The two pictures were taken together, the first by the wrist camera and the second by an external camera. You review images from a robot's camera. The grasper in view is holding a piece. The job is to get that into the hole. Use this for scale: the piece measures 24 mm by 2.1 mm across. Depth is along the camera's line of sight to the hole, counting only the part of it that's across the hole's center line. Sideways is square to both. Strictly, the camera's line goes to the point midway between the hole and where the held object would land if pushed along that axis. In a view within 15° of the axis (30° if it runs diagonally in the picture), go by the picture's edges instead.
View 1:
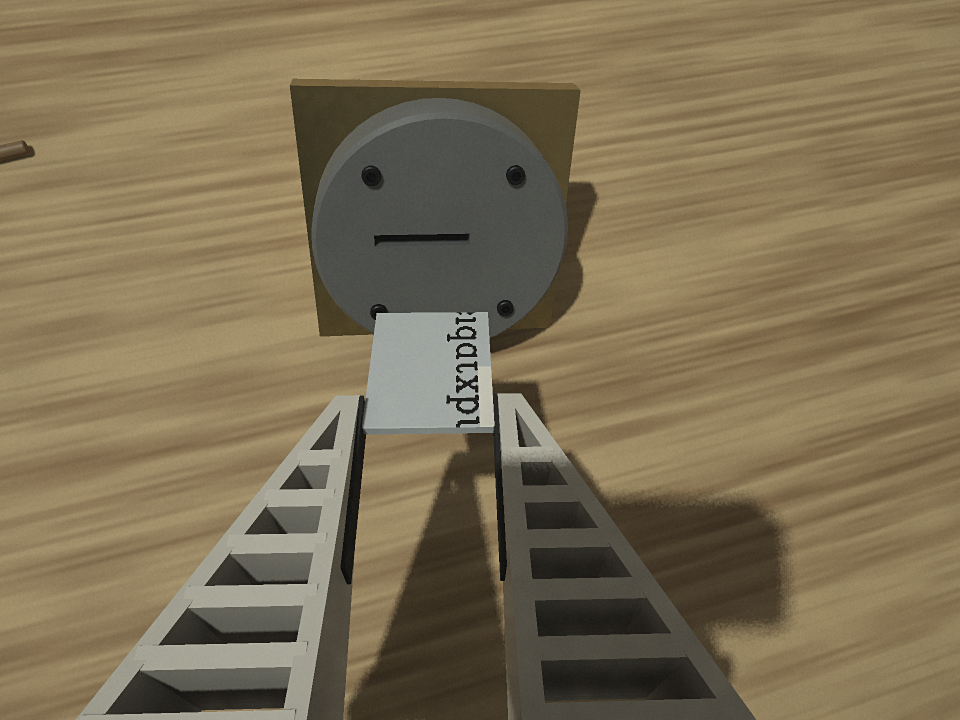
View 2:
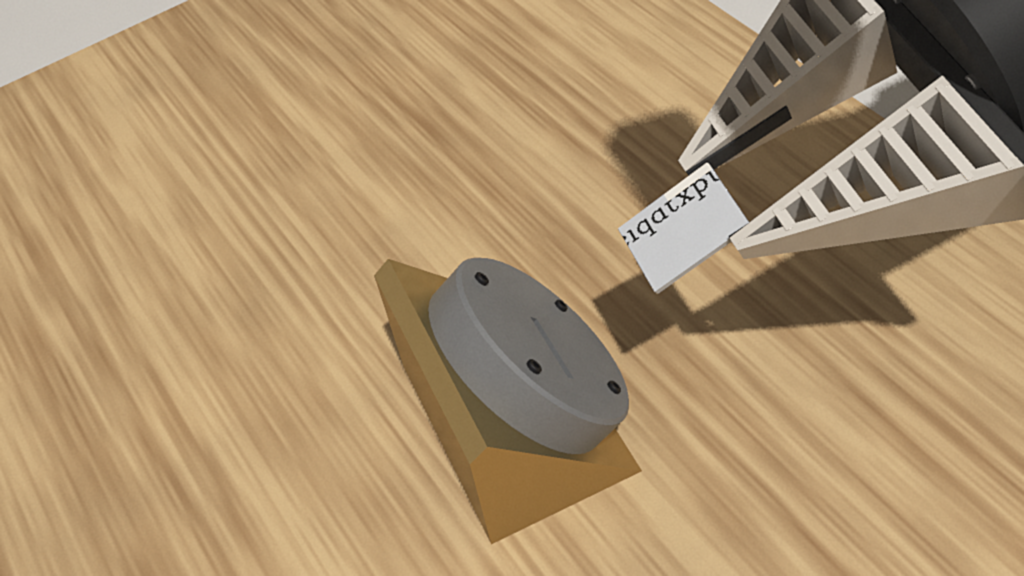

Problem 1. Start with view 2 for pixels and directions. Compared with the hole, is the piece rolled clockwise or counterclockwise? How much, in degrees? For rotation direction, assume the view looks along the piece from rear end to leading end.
counterclockwise, 3°
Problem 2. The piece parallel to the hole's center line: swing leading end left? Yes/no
no
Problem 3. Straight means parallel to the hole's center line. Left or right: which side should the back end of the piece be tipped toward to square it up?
Left
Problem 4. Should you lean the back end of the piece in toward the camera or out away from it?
toward
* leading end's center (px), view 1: (432,315)
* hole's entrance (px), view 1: (422,240)
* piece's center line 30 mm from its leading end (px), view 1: (428,422)
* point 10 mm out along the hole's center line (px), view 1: (425,257)
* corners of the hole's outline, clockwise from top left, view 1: (374,235), (469,233), (469,244), (374,246)
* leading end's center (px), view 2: (637,260)
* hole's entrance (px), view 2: (551,347)
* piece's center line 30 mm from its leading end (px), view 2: (723,198)
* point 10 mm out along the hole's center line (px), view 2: (573,324)
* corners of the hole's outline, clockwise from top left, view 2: (530,316), (536,318), (574,379), (567,377)
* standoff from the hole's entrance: 0.038 m
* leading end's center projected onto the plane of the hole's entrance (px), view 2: (552,348)
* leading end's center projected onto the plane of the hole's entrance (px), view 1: (421,241)
